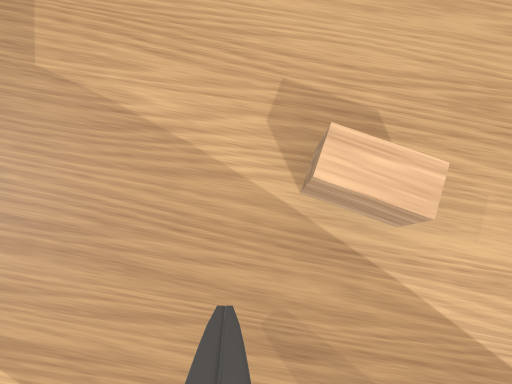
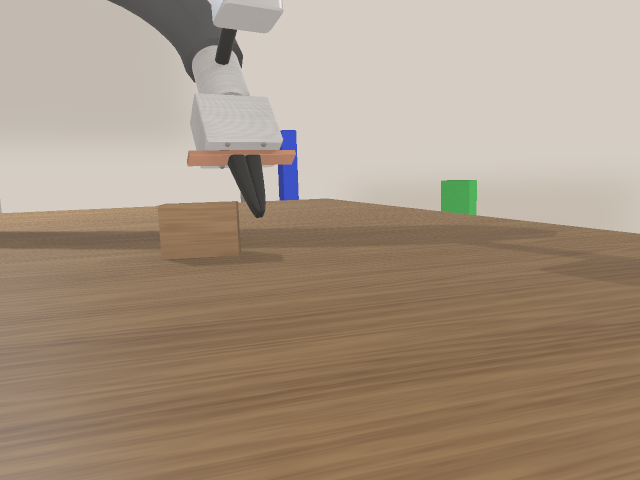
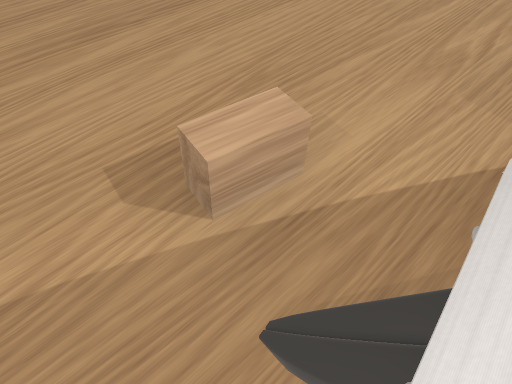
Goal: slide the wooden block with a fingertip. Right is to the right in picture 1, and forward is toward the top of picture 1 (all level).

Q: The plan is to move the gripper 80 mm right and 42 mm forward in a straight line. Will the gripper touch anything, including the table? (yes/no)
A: yes
